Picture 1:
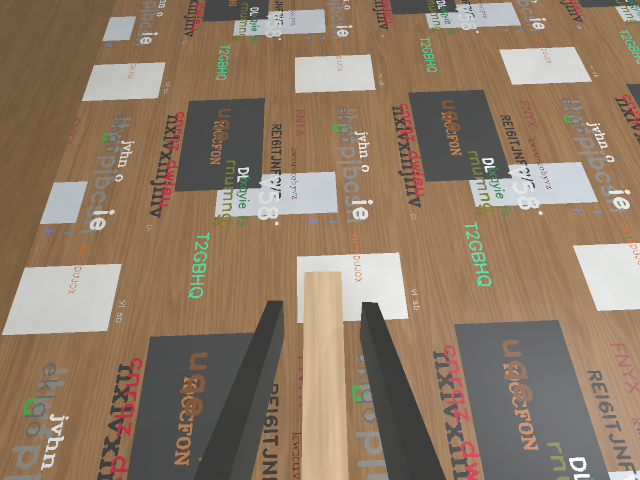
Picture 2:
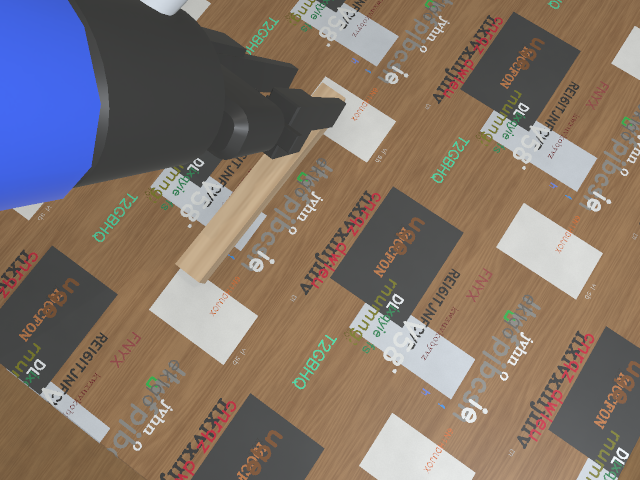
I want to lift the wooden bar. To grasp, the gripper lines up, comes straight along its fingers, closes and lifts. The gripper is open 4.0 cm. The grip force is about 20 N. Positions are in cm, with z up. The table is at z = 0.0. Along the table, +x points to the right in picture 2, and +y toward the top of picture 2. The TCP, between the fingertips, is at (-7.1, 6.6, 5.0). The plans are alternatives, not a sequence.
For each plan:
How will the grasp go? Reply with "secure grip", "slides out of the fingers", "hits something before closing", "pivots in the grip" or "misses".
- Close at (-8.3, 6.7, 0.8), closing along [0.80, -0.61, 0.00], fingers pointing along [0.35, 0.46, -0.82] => hits something before closing
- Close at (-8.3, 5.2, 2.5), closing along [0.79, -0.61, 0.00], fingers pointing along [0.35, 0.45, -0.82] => misses
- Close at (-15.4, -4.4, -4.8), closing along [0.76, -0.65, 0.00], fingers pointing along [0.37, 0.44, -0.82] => hits something before closing
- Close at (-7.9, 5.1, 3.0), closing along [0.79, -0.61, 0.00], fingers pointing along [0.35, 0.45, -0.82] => misses
